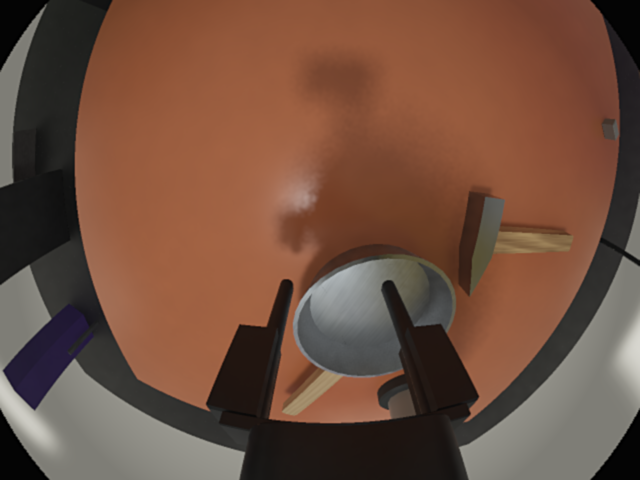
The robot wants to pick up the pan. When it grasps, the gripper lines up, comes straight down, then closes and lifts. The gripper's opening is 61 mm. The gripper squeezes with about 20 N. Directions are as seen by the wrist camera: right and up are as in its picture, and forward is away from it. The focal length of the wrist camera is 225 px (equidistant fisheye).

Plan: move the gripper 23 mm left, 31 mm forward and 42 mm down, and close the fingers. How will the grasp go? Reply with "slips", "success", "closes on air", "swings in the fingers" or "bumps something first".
swings in the fingers

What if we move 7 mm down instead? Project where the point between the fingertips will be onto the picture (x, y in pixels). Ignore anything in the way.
(337, 297)
